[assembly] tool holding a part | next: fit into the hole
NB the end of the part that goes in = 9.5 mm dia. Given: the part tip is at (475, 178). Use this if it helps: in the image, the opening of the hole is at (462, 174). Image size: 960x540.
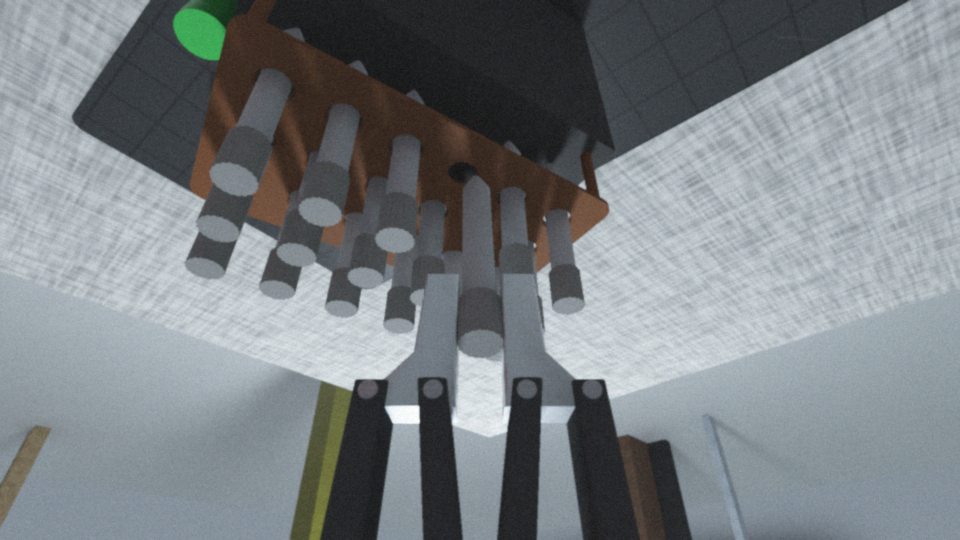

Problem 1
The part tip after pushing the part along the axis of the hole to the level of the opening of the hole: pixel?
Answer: (475, 171)

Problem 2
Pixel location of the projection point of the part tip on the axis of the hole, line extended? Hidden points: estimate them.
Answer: (462, 181)

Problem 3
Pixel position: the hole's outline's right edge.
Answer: (476, 175)

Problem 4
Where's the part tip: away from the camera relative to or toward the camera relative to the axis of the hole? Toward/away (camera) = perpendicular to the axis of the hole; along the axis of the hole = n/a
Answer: toward

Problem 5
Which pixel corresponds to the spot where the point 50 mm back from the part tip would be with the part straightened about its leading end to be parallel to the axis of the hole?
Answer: (476, 291)

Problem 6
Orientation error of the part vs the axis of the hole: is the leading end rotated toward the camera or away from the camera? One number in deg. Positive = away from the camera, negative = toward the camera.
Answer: 10

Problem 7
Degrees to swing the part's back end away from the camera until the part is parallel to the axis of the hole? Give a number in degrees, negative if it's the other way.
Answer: 10

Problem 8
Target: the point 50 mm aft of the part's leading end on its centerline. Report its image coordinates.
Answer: (478, 273)

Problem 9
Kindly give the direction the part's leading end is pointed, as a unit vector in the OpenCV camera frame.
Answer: [-0.02, -0.69, 0.72]

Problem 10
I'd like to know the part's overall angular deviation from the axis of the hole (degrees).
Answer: 10 degrees
